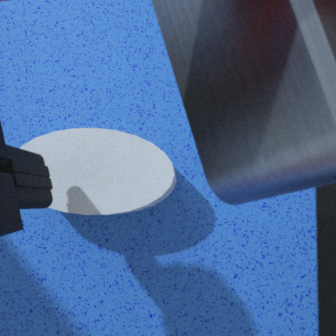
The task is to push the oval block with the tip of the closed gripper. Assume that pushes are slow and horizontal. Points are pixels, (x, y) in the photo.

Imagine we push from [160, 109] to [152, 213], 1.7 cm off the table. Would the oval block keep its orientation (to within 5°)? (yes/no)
no
